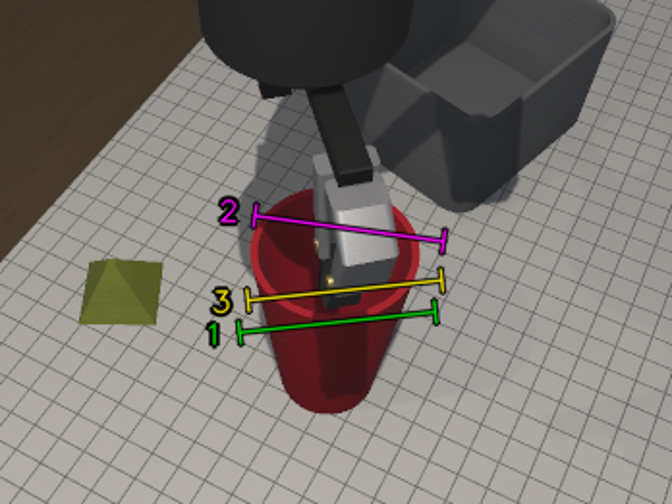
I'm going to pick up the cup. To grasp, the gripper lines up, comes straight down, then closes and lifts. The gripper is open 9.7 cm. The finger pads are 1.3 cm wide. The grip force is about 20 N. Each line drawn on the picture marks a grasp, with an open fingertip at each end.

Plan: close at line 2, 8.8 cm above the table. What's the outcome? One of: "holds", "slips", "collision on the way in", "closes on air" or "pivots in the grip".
slips
